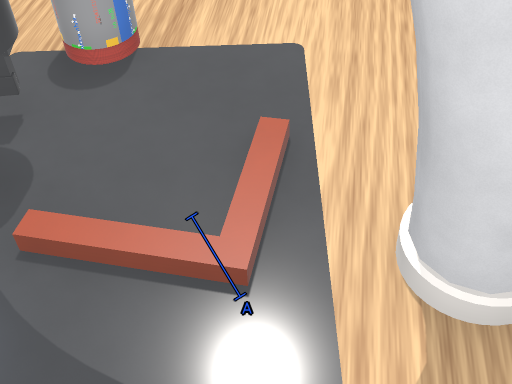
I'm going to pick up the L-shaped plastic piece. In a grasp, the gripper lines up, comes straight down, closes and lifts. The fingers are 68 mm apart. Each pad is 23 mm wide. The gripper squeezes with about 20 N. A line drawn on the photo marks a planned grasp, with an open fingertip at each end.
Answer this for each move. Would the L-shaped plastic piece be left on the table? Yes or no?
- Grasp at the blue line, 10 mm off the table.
No
